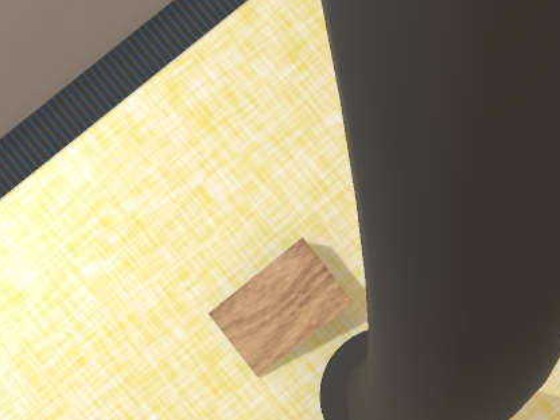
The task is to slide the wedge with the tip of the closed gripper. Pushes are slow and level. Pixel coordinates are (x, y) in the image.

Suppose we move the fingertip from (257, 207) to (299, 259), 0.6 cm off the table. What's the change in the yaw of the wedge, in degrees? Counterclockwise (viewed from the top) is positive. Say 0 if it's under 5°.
-20
